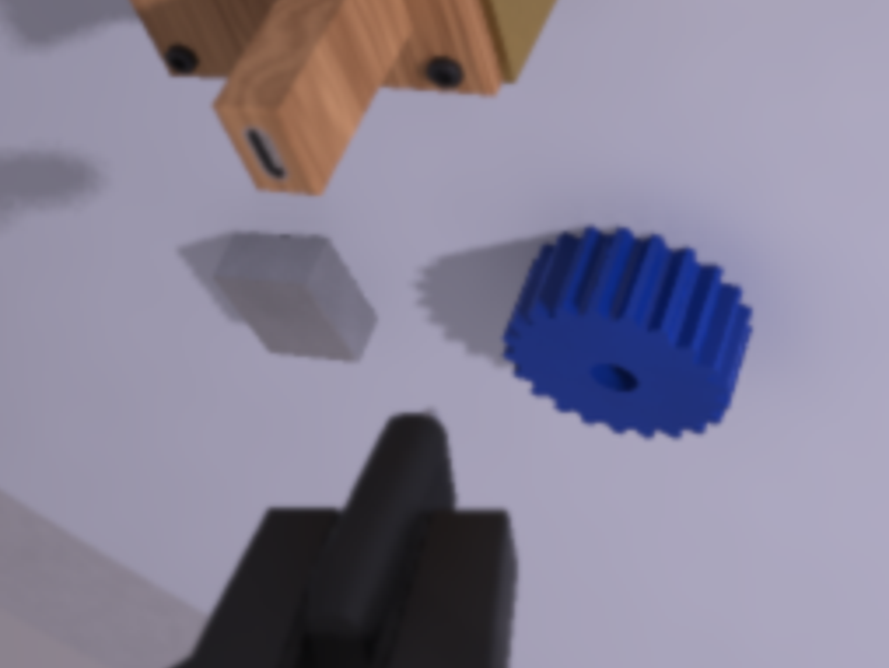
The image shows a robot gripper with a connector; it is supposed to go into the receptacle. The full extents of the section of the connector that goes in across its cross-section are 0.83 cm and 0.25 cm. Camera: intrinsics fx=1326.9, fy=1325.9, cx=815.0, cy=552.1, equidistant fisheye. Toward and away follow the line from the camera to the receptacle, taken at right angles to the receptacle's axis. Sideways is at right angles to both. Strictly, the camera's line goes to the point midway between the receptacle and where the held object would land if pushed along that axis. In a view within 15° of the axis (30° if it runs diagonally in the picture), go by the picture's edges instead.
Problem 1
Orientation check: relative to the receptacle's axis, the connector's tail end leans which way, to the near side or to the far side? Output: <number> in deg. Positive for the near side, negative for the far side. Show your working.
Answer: If it were straight, the connector would be seen about 66° from end-on
It's seen about 34° from end-on
Its tail end leans 66 - 34 = 32° to the near side, so its leading end points to the far side
Answer: 32

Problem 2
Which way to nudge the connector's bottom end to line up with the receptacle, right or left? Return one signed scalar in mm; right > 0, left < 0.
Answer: -33.0

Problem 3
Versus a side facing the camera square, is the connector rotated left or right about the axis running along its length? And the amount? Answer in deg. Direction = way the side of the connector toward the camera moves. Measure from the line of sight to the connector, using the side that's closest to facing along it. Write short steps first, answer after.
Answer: Across its leading end, its midline runs from (425, 434) to (444, 434)
Square to the camera, that would run from (425, 430) to (443, 438)
So it's rolled about 28° left
Answer: Left, 28 degrees

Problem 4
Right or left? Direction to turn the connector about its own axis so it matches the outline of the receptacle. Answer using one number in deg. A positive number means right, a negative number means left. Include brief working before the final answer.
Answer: Across its leading end, its midline runs from (425, 434) to (444, 434)
Matched to the receptacle, that would run from (425, 434) to (444, 434)
So it's rolled about 0°
Answer: 0

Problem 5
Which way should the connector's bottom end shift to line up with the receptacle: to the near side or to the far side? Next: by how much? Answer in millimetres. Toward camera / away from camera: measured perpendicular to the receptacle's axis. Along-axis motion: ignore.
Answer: Near side, 22.8 mm

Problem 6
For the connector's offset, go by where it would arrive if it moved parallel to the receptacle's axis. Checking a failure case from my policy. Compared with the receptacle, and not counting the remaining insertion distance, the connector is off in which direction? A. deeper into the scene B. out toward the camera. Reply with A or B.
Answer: A

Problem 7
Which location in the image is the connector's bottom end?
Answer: (434, 434)

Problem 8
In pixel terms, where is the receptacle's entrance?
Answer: (265, 153)

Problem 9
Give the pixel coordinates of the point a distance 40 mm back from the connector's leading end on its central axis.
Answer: (348, 636)

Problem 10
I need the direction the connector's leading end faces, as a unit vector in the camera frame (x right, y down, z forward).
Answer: [-0.01, -0.59, 0.81]

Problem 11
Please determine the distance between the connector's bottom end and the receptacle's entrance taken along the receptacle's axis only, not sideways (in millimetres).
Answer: 13.0 mm

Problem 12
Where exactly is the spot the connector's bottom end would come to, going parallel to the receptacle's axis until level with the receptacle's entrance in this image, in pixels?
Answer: (468, 349)
